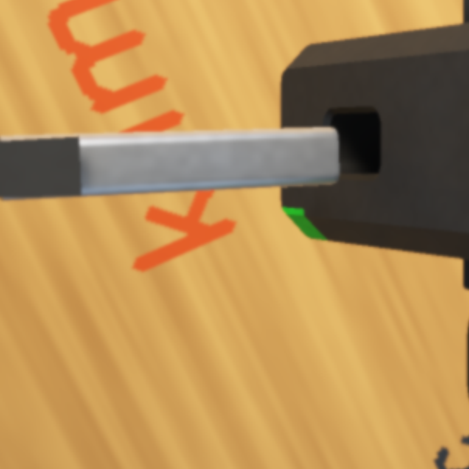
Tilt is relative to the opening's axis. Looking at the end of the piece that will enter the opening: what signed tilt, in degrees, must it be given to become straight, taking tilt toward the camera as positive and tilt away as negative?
-9°

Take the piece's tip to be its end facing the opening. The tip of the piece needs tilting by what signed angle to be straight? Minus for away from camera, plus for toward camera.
-9°

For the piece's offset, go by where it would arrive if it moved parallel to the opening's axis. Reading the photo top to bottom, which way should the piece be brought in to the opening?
Toward the top

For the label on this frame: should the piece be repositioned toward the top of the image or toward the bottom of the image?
Top

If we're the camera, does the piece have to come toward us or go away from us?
away from us

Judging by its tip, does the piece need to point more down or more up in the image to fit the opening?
down

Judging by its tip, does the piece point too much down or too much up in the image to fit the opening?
up

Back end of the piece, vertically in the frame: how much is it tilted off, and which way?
2°, down
